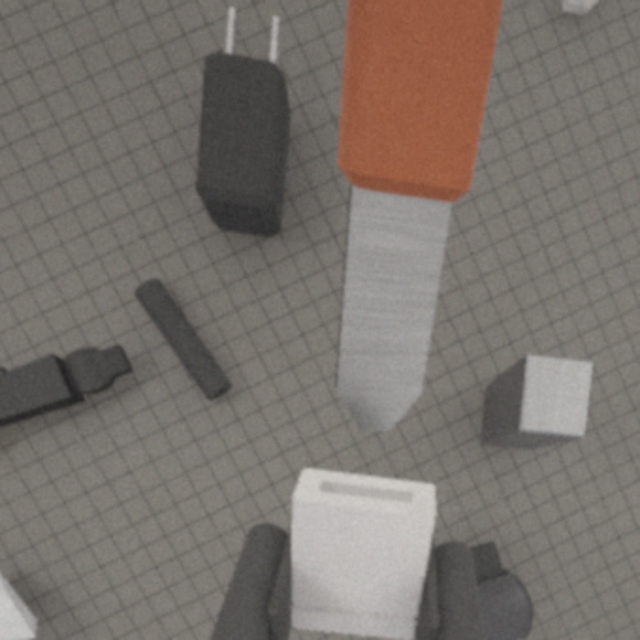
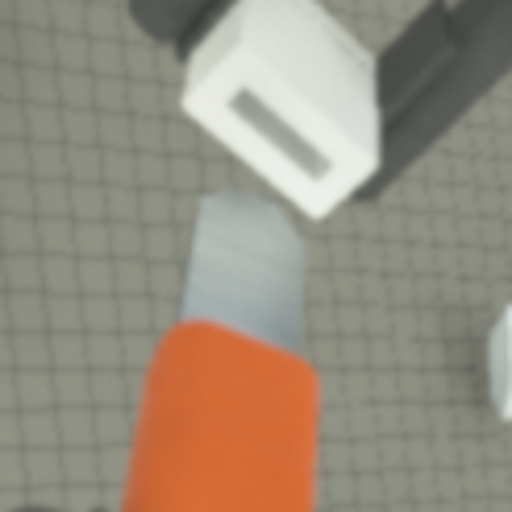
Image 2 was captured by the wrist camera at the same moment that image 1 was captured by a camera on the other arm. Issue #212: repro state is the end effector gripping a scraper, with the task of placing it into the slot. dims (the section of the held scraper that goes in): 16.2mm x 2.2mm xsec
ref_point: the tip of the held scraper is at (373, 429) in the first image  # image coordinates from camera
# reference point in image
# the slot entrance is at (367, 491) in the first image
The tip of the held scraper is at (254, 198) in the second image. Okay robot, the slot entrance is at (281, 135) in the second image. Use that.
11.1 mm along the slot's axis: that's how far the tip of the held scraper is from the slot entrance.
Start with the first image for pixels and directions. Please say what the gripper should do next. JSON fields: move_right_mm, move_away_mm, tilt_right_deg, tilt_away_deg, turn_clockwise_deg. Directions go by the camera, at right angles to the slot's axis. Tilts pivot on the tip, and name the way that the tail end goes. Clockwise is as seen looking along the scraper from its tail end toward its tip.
{"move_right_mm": -0.2, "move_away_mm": -4.9, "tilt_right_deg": -1, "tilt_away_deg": 1, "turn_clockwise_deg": 17}
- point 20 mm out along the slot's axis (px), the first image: (376, 394)
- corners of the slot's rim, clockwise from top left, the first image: (322, 480), (413, 492), (413, 503), (318, 491)
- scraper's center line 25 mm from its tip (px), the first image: (390, 293)
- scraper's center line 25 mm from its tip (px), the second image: (242, 299)
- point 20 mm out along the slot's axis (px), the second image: (274, 211)
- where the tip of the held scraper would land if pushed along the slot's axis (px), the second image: (258, 156)
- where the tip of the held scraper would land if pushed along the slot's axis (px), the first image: (369, 480)
